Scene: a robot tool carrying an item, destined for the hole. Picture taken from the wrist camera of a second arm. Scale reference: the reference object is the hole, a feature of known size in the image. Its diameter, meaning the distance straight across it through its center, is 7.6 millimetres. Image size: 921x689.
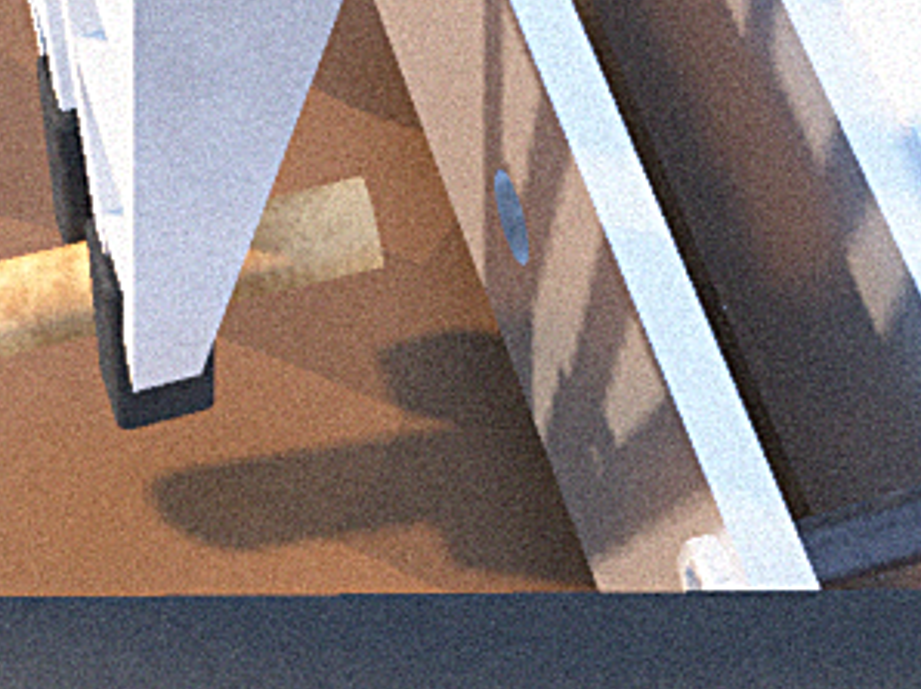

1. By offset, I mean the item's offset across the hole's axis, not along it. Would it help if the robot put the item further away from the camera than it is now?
No

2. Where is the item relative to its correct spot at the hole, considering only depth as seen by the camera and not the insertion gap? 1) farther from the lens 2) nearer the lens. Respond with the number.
1

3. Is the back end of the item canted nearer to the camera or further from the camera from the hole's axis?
further

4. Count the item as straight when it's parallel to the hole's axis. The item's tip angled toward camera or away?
toward

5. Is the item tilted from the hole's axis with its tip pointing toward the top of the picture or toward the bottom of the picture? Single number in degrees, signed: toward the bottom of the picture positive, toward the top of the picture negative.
1
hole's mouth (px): x=511, y=216
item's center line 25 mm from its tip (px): x=57, y=296
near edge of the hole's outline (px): x=522, y=214
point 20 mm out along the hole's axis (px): x=264, y=281
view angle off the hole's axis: 76°
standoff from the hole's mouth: 1.0 cm
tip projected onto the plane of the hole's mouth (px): x=497, y=189
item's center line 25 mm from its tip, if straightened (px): x=59, y=302
